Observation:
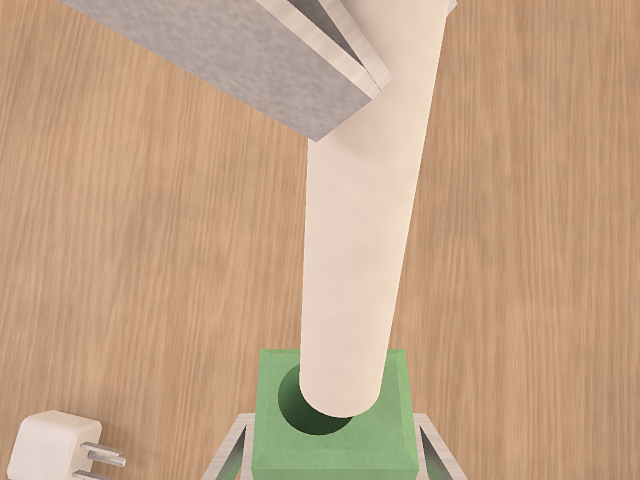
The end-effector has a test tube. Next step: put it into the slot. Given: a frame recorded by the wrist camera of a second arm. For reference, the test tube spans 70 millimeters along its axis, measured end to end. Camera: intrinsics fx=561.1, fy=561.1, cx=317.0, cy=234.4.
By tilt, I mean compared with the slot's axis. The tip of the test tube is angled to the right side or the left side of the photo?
It is angled to the left side.
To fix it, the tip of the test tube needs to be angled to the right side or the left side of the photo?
It needs to be angled to the right side.
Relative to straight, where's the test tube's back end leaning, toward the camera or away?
It's leaning away from the camera.
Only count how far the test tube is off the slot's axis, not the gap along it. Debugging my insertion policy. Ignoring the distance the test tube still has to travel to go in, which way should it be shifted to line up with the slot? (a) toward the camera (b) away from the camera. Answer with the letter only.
b
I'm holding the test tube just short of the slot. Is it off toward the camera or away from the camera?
It's off toward the camera.
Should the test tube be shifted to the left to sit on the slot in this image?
Yes
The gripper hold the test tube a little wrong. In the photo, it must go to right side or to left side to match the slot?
Left side
